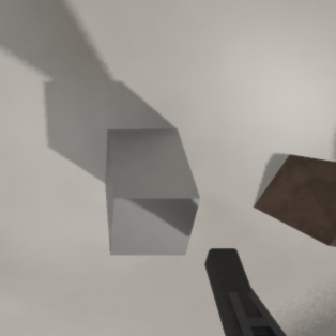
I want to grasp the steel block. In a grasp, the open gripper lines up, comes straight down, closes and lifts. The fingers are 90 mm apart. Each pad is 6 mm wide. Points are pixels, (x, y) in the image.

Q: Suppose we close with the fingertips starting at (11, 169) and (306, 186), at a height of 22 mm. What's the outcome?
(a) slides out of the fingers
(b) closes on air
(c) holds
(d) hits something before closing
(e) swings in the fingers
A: c
